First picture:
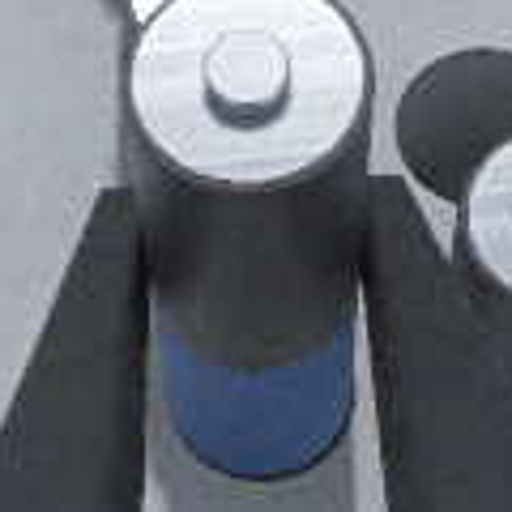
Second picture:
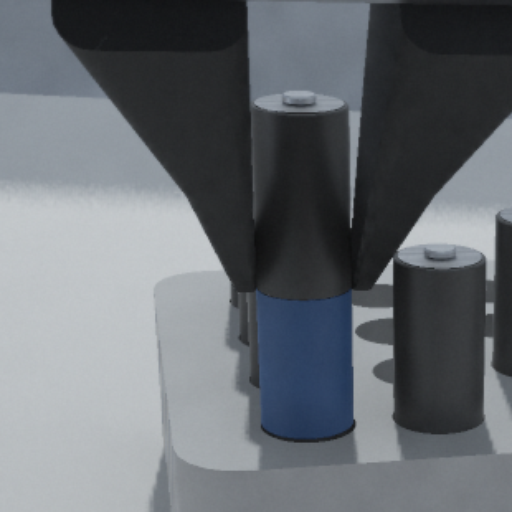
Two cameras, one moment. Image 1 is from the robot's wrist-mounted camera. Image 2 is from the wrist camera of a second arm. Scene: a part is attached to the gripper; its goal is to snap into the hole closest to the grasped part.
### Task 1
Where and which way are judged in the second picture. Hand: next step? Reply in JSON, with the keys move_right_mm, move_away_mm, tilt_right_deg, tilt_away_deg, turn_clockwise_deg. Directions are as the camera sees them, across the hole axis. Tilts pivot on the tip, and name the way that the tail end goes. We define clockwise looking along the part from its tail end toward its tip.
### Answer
{"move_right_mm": 0.2, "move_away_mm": -0.1, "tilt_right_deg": 0, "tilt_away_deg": 0, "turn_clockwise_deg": 0}
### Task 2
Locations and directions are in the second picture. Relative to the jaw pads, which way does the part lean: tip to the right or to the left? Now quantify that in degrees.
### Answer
0°
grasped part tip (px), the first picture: (259, 389)
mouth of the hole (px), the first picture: (261, 392)
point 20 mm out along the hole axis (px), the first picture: (257, 290)
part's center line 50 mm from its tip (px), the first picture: (247, 77)
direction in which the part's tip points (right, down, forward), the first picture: [0.07, 0.35, 0.93]
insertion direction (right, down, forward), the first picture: [0.07, 0.35, 0.93]
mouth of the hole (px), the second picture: (308, 424)
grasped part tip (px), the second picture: (307, 423)
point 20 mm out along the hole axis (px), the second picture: (305, 302)
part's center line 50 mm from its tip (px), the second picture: (299, 102)
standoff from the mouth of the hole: 0.2 mm
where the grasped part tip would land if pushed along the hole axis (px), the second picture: (307, 424)
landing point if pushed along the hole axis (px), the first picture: (259, 390)
